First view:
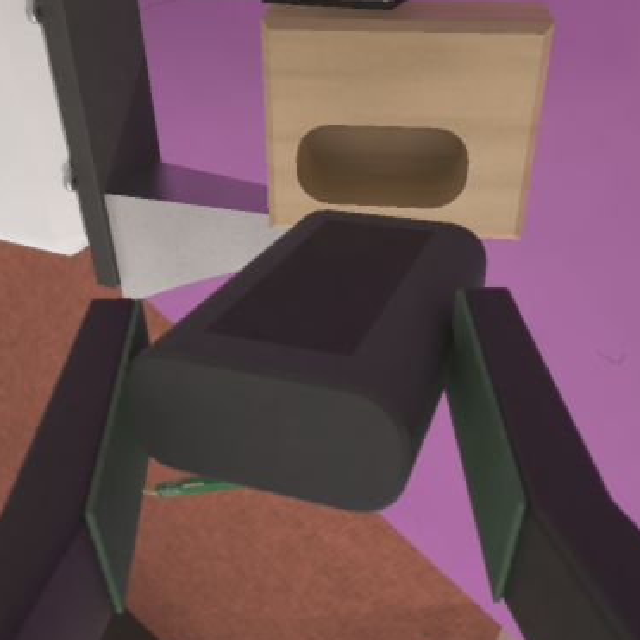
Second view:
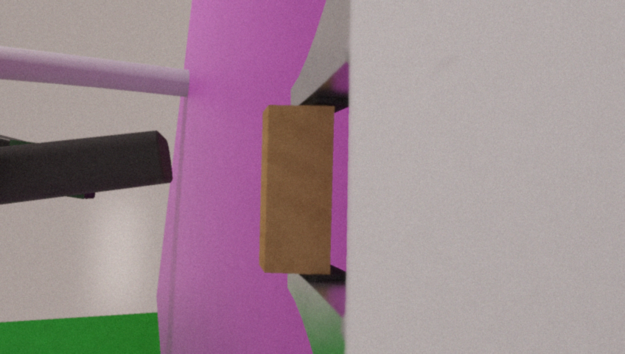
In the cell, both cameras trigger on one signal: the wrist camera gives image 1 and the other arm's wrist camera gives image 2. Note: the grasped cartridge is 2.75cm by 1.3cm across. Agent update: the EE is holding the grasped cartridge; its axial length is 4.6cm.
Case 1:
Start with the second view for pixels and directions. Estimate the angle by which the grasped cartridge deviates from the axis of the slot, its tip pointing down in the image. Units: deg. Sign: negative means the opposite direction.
-9
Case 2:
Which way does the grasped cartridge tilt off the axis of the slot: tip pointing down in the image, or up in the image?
Up
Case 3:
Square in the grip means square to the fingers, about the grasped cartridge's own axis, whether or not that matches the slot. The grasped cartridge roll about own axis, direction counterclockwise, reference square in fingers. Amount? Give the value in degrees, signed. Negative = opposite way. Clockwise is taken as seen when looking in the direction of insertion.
-2
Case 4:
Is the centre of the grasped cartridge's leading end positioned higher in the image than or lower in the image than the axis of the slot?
Higher
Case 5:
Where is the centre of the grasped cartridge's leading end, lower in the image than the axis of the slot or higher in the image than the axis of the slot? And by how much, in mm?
Higher, 2 mm
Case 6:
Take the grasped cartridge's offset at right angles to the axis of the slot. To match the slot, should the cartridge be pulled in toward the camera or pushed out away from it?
Pulled in
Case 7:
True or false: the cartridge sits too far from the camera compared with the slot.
True
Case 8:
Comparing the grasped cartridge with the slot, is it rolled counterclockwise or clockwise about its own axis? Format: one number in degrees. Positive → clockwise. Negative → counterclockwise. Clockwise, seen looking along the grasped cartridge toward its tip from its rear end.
-1
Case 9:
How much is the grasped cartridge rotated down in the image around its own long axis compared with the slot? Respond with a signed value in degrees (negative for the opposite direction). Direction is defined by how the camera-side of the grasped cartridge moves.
-1
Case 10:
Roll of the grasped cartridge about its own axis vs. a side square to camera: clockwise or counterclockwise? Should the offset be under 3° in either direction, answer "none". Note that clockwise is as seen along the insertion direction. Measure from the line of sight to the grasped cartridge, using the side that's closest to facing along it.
Counterclockwise
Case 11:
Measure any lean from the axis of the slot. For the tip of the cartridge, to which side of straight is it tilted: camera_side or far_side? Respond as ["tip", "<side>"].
["tip", "far_side"]
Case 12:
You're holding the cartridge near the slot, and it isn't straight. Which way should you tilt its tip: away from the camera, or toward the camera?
toward
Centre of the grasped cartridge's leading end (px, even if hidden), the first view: (387, 259)
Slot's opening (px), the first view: (381, 167)
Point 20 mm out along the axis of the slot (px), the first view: (374, 220)
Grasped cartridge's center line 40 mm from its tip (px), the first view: (281, 399)
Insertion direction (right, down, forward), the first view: [0.14, -0.54, 0.83]
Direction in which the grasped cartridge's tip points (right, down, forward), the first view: [0.35, -0.37, 0.86]
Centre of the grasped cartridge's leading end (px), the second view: (166, 158)
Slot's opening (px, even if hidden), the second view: (270, 166)
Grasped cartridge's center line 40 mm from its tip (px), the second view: (2, 177)
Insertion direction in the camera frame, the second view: [1.00, 0.03, -0.02]
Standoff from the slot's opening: 28 mm
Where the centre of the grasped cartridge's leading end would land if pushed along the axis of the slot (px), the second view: (271, 160)
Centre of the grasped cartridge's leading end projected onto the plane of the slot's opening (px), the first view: (393, 176)
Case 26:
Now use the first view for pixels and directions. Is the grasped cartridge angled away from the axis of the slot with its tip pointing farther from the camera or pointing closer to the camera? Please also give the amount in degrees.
Farther, 9°
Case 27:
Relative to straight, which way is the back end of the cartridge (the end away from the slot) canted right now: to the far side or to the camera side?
Camera side
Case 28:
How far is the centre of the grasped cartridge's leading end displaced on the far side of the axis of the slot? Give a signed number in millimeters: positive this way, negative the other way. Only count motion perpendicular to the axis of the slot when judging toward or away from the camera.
2
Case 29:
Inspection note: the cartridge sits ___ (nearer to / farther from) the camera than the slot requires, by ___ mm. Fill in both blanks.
Farther from, 2 mm
